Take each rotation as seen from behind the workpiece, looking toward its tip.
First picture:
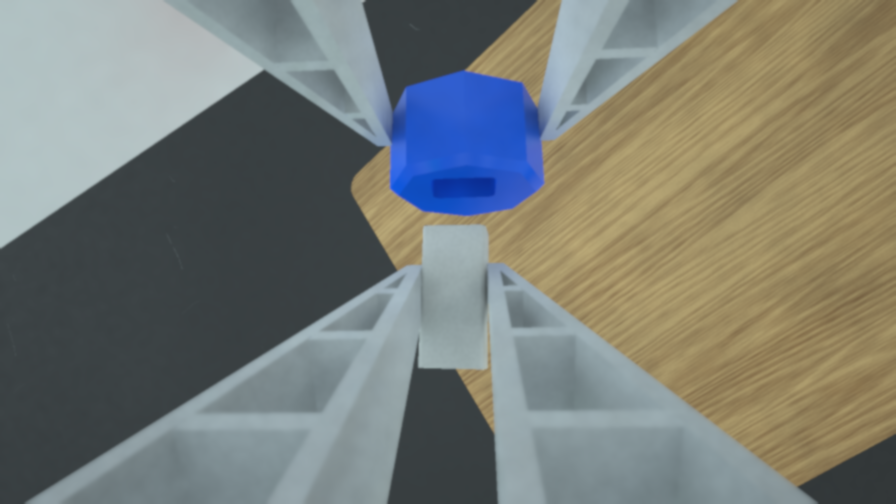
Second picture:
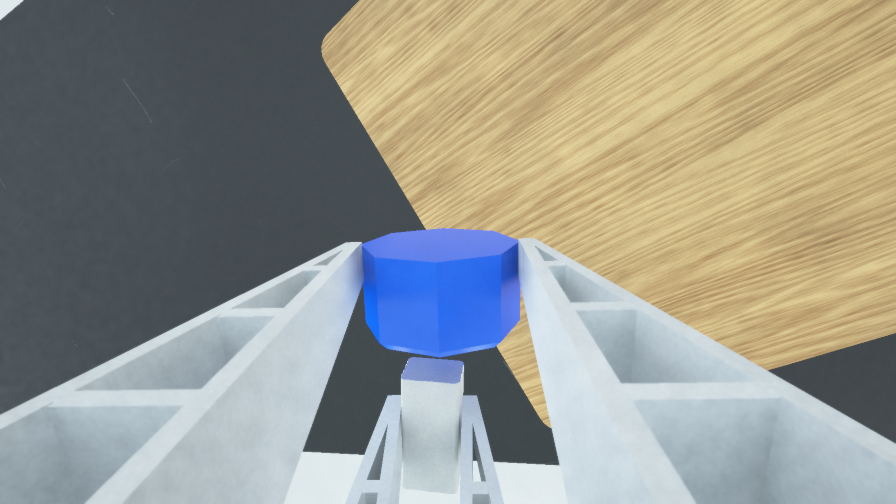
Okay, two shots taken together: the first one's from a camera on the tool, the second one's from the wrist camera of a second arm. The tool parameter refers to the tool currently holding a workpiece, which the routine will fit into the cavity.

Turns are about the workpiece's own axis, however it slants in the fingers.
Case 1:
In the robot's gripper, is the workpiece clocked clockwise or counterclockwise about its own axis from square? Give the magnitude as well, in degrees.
Counterclockwise, 5°
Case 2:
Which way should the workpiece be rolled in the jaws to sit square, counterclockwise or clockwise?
Clockwise
